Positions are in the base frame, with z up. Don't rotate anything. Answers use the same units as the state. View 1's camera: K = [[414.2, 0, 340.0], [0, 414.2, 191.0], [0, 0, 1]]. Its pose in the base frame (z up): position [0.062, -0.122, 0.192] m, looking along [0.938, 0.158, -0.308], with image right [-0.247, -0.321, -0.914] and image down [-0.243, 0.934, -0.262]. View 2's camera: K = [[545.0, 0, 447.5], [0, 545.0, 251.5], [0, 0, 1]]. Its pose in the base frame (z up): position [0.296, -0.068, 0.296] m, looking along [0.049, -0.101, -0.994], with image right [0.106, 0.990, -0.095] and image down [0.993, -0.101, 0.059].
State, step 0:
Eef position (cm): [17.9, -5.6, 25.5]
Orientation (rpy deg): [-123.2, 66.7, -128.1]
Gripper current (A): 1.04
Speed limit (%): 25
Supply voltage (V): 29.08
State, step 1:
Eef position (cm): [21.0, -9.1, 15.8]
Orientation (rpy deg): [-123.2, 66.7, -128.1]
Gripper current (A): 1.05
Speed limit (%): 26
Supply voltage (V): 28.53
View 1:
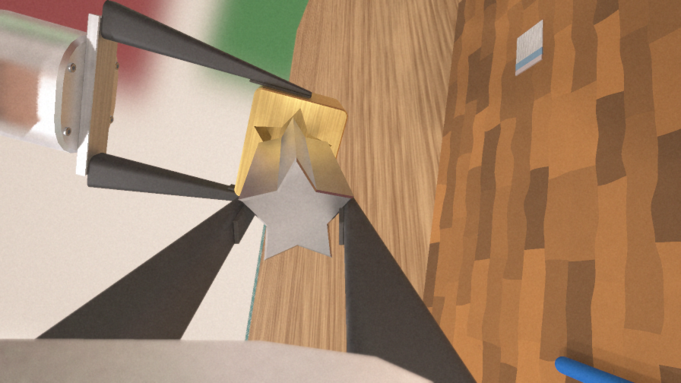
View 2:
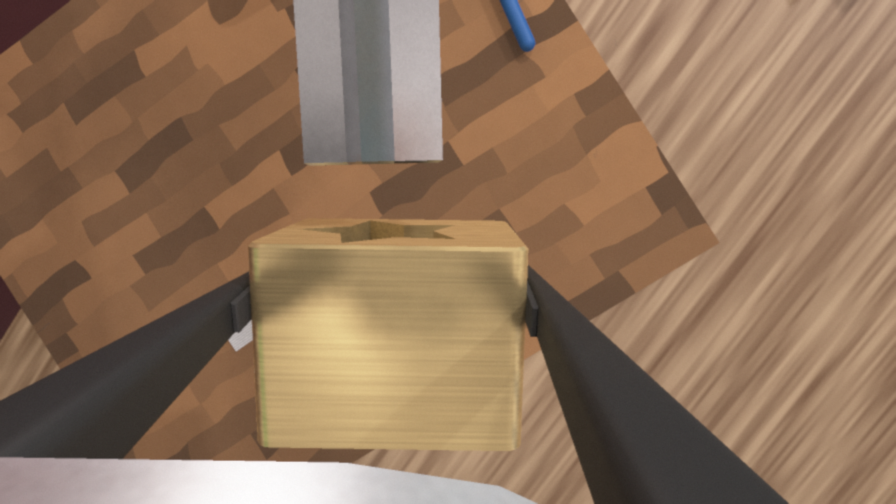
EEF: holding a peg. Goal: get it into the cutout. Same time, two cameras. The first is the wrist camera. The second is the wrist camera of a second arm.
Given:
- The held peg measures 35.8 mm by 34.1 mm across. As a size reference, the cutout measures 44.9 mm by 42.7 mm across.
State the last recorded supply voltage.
28.53 V
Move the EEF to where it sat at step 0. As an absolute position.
[17.9, -5.6, 25.5]
